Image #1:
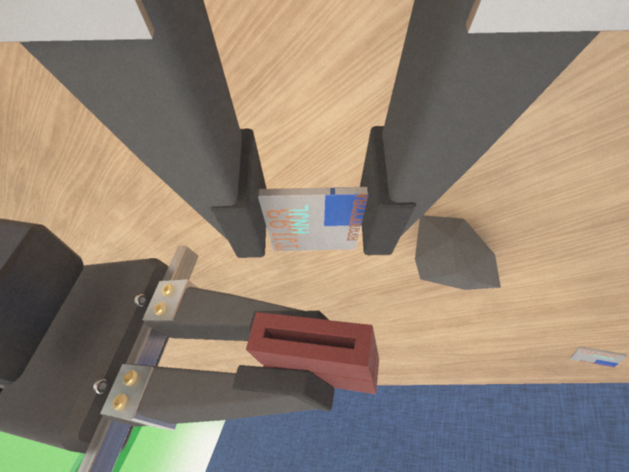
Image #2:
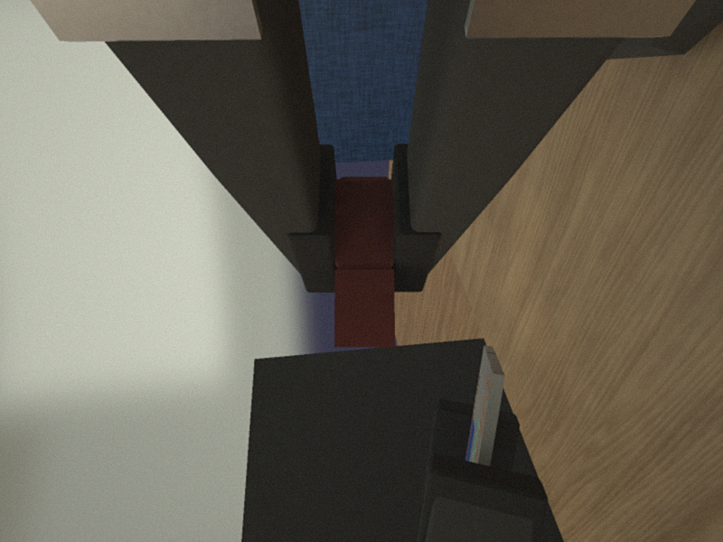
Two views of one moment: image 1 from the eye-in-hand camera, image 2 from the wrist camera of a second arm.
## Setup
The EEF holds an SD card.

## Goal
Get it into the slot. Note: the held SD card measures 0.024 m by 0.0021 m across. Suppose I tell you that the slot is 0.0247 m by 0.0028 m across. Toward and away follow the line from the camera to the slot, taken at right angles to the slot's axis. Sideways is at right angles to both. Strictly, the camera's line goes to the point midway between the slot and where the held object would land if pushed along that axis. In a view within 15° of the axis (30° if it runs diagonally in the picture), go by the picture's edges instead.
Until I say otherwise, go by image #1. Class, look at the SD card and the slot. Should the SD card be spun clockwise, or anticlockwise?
clockwise
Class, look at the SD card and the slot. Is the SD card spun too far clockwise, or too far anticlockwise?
anticlockwise
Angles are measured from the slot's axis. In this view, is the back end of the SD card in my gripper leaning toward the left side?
No
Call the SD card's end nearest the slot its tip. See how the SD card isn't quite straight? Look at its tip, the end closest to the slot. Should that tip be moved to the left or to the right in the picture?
Right
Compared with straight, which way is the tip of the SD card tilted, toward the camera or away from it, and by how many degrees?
Away from the camera, 14°
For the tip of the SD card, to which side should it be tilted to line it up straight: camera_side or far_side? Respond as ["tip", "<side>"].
["tip", "camera_side"]
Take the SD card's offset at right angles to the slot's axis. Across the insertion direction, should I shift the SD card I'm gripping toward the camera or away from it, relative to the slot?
I should shift it toward the camera.
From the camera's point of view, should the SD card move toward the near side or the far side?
Toward the near side.
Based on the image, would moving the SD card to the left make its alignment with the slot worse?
No
